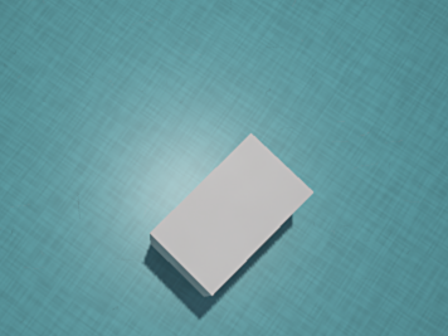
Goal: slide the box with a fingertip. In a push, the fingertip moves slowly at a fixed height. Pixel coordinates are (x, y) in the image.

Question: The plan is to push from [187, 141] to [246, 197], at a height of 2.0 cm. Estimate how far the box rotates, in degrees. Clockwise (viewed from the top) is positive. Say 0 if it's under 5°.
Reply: 37
